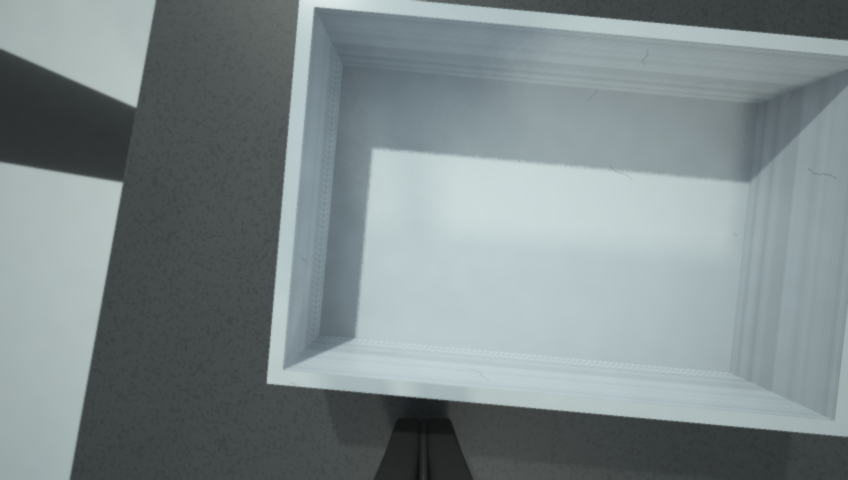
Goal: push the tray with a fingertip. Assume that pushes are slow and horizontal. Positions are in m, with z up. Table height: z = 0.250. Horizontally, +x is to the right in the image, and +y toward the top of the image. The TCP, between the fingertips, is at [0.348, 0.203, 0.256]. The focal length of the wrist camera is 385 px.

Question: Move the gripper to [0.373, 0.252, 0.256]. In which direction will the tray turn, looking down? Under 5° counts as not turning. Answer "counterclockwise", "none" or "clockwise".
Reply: none

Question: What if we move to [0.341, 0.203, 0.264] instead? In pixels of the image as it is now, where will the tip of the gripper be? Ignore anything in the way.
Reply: [403, 457]

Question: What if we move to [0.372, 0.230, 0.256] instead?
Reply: [492, 365]

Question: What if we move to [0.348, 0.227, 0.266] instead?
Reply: [423, 385]

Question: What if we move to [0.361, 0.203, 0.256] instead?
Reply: [460, 441]
